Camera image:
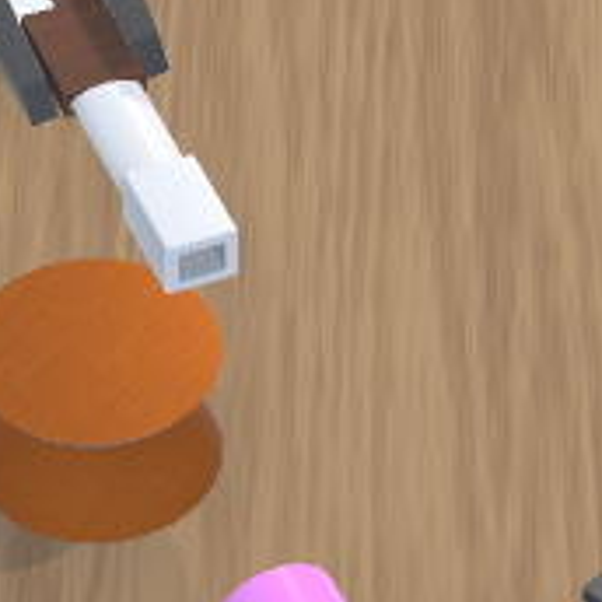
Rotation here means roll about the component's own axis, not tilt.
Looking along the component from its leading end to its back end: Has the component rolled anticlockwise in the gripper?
no
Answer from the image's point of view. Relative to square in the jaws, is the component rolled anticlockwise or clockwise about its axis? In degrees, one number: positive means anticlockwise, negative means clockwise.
-12.7
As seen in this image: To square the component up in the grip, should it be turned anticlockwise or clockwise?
anticlockwise
